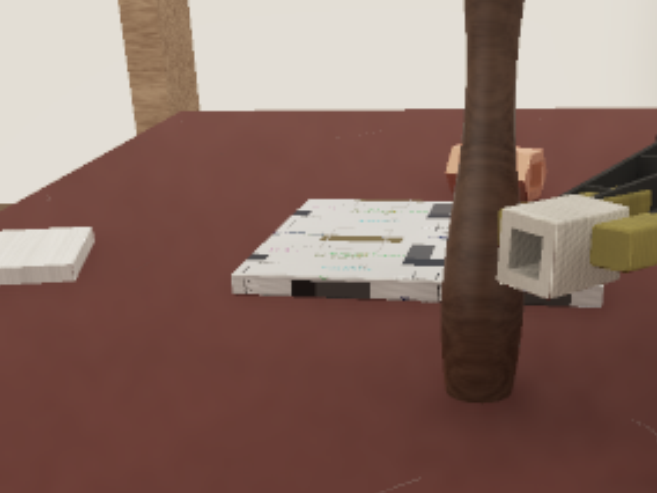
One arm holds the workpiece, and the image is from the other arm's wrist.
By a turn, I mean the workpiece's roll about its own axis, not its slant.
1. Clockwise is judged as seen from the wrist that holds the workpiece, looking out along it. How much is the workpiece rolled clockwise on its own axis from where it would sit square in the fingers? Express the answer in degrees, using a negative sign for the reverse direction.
-4

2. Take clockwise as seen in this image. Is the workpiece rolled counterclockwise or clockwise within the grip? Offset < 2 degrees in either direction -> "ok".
Clockwise
